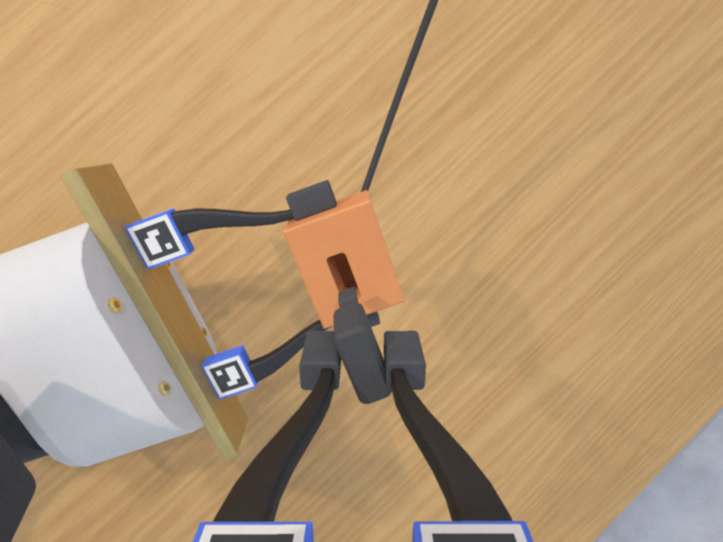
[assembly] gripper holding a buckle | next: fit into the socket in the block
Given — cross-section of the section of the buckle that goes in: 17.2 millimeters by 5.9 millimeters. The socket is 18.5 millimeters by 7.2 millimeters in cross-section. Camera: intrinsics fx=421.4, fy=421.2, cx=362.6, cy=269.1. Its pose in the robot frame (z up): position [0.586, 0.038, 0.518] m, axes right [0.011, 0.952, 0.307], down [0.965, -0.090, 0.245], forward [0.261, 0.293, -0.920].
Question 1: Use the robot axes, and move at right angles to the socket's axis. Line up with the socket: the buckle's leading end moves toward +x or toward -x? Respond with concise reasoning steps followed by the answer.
Move to the right ≈ -3.3 mm, along [0.00, 0.96, 0.27]
Move further from the camera ≈ -7.6 mm, along [1.00, 0.02, -0.06]
x: -3.3 × 0.0 + -7.6 × 1.0 = -7.6 mm
Answer: -x
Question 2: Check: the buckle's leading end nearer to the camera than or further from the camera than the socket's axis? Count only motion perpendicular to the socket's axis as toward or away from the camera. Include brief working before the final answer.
Leading end at (354, 309), socket at (344, 278)
Gap along the axis ≈ 10.4 mm
Pushed straight in, it lands at (353, 298)
Its miss has a component of 19.9 px further from the camera
Scale that way ≈ 2.61 px/mm
Offset = 19.9 / 2.61 = 7.6 mm
Answer: Further
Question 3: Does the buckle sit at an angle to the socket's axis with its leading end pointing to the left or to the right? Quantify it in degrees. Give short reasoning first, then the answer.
Leading end at (354, 309)
30 mm back along its center line: (361, 350)
If it were straight, that would be at (356, 355)
The difference has a component of 4.7 px to the right
At about 3.72 px/mm, that's 4.7 / 3.72 = 1.3 mm
Its back end leans asin(1.3 / 30) = 2° that way, so its leading end points to the left
Answer: Left, 2°
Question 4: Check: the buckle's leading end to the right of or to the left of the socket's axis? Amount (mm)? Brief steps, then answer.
Leading end at (354, 309), socket at (344, 278)
Gap along the axis ≈ 10.4 mm
Pushed straight in, it lands at (353, 298)
Its miss has a component of 9.3 px to the right
Scale that way ≈ 2.8 px/mm
Offset = 9.3 / 2.8 = 3.3 mm
Answer: Right, 3.3 mm
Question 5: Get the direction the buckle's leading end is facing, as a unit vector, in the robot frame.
[-0.01, 0.23, -0.97]
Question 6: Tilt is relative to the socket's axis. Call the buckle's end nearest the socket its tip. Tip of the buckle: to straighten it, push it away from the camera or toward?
Toward
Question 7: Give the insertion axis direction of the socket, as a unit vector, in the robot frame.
[-0.06, 0.27, -0.96]
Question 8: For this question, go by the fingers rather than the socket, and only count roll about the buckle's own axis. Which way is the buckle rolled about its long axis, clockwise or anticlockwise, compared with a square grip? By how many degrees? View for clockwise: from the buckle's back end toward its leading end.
Anticlockwise, 20°
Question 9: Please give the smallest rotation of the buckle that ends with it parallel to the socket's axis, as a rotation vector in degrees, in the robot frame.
[2, 3, 1]
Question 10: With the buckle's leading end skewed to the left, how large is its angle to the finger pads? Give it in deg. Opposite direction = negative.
+5
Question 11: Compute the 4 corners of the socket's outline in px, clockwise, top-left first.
(325, 258), (344, 251), (362, 297), (343, 304)
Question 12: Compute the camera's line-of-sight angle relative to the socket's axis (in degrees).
20°
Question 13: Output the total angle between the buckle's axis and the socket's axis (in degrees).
4°
